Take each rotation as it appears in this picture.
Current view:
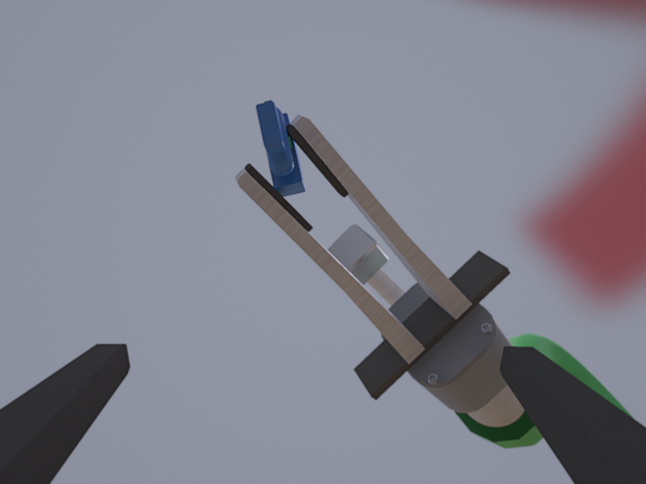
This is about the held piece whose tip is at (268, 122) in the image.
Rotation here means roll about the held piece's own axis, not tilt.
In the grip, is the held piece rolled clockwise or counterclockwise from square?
Clockwise

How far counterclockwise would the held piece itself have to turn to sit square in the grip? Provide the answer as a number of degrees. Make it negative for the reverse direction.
31

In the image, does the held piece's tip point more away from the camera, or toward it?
Toward
